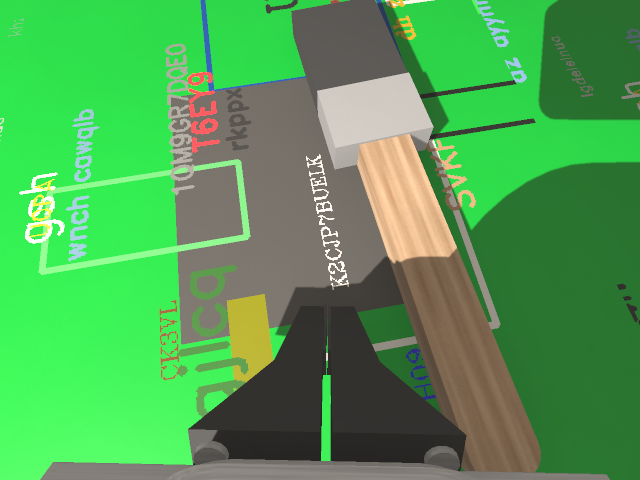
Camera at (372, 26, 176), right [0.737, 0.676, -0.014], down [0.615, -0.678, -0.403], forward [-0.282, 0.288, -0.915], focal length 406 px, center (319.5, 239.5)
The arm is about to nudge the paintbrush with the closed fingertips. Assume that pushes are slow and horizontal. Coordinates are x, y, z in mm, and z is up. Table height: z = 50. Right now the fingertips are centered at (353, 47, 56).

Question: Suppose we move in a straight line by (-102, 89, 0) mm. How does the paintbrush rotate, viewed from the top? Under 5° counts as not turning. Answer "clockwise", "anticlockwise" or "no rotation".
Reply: no rotation
